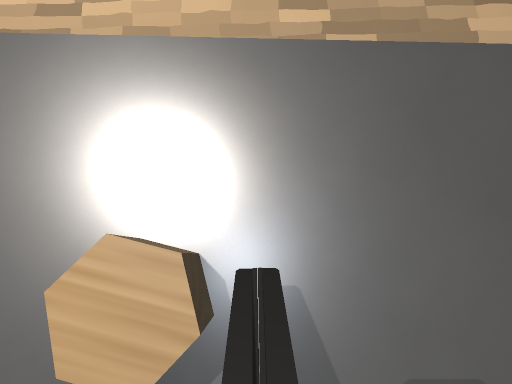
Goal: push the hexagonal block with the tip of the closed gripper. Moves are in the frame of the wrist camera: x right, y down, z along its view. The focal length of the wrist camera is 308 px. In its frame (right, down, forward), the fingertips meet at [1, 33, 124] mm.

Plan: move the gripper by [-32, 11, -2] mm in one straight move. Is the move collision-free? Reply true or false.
false
